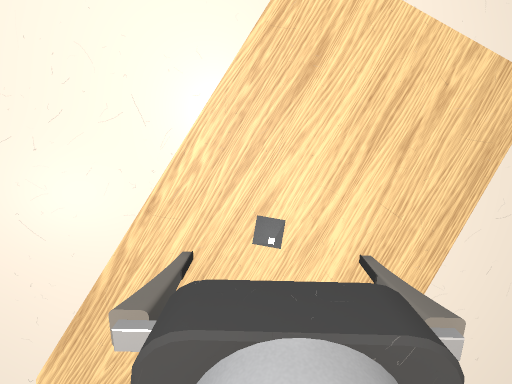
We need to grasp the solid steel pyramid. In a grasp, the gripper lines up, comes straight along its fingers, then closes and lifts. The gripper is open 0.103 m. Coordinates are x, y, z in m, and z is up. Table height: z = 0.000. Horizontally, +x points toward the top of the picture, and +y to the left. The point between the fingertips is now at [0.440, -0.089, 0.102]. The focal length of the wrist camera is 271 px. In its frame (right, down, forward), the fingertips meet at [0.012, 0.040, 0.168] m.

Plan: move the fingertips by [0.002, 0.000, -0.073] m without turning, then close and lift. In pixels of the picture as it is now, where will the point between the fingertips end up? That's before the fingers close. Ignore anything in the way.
[271, 238]

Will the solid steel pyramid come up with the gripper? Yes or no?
Yes
